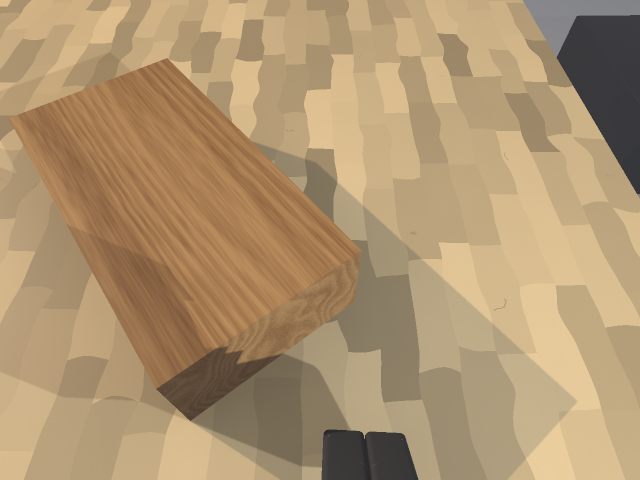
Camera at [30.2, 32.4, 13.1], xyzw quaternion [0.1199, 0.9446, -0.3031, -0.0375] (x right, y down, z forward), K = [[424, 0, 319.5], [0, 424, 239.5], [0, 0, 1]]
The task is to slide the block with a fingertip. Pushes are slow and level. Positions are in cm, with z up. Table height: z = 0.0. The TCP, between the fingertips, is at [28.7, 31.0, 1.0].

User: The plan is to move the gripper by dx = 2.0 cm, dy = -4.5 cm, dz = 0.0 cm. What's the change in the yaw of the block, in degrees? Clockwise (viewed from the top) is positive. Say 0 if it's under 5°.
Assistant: 0

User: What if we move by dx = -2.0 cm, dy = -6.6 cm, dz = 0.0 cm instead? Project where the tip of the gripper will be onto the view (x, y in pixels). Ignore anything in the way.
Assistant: [359, 242]

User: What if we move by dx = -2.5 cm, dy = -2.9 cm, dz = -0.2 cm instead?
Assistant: [412, 337]
